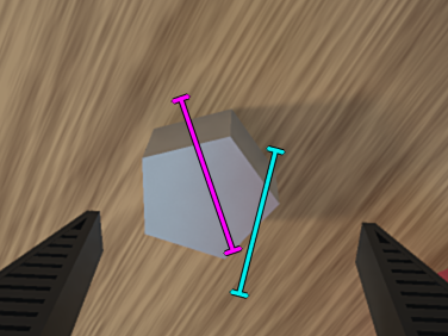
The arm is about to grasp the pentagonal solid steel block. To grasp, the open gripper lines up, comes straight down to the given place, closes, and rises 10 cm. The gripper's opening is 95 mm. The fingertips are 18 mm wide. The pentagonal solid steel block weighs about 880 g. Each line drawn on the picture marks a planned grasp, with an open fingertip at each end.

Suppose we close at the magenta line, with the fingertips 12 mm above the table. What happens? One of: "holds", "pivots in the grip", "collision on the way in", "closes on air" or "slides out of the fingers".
holds
